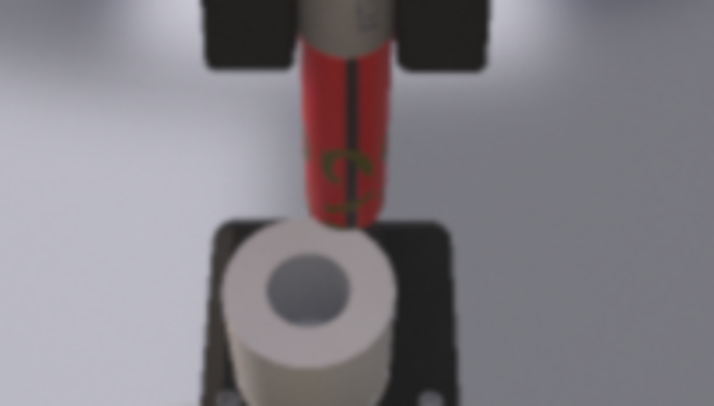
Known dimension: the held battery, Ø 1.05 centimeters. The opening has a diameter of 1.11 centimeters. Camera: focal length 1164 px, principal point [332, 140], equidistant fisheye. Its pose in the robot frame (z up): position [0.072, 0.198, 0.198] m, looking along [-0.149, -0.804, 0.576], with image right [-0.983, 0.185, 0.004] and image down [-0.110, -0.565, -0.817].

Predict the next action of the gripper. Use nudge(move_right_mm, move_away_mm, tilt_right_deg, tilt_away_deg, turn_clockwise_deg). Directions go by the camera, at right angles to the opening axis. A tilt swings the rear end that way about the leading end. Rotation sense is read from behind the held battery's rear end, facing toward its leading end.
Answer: nudge(-5.0, -11.0, 0, 0, 0)
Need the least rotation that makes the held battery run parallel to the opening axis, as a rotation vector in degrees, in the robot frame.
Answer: [0, 0, 0]
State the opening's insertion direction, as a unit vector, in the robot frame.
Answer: [-0.19, -0.98, -0.03]
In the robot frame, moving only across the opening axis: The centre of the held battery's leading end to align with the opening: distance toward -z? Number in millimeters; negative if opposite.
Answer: 11
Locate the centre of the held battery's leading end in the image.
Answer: [345, 199]
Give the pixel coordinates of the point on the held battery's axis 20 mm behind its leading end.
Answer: [345, 104]
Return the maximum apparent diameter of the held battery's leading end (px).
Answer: 76
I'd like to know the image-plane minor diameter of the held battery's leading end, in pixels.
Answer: 63
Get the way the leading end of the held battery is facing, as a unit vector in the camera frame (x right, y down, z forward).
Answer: [0.01, 0.60, 0.80]
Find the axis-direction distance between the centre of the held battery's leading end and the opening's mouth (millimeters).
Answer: 5
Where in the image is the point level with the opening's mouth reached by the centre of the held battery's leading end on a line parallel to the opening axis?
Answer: [345, 217]
